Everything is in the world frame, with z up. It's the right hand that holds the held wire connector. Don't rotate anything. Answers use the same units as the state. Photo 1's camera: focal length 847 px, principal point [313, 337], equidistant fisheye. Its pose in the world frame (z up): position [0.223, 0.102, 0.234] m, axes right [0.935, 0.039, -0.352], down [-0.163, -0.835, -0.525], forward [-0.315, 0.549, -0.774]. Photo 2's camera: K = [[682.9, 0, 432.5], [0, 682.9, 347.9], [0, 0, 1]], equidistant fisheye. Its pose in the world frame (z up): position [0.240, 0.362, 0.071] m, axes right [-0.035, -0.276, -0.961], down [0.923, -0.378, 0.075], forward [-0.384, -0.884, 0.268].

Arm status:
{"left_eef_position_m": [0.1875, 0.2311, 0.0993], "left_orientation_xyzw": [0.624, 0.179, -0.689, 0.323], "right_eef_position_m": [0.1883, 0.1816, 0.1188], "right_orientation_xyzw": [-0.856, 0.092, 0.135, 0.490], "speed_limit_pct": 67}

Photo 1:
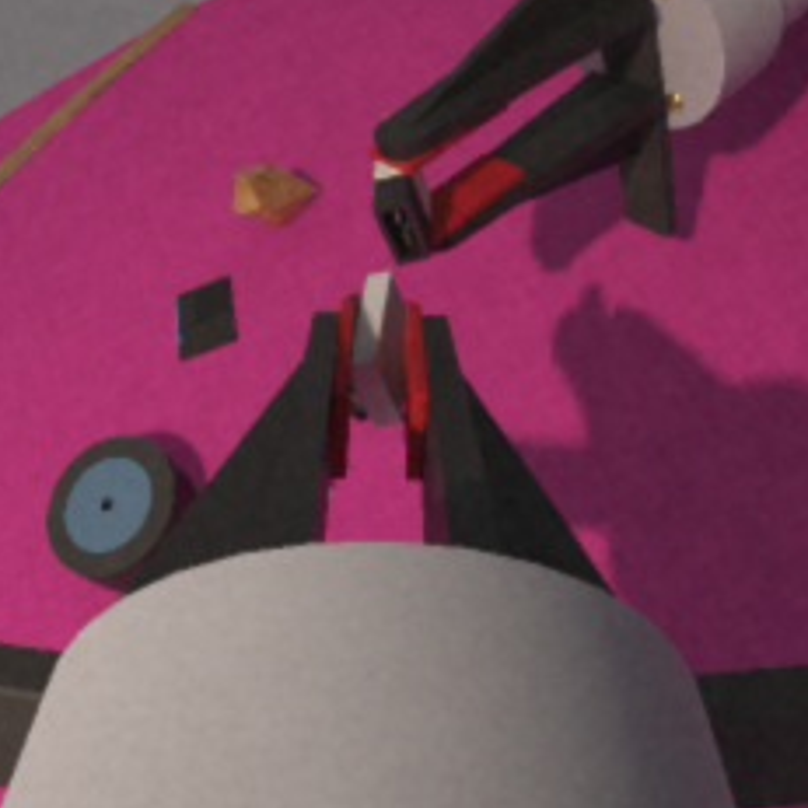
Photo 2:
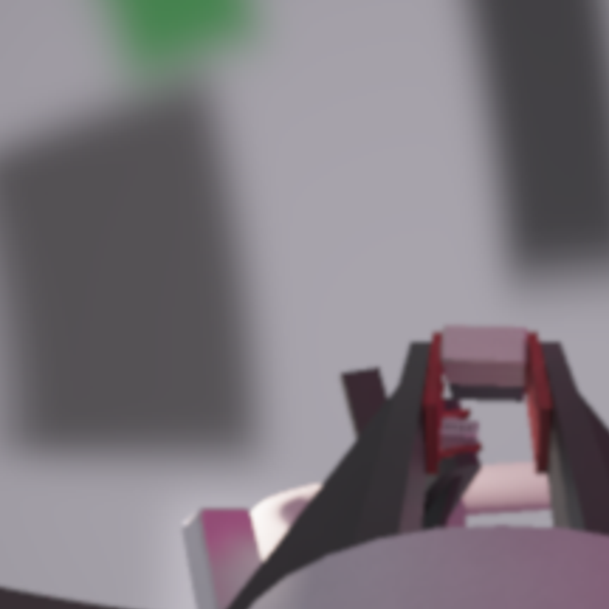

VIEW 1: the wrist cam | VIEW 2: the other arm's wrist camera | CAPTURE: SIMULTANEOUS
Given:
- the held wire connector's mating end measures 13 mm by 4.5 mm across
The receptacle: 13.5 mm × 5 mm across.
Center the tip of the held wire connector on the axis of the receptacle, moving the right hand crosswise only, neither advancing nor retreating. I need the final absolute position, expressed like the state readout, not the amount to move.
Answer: [0.1869, 0.1799, 0.1090]

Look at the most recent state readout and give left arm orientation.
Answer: [0.624, 0.179, -0.689, 0.323]
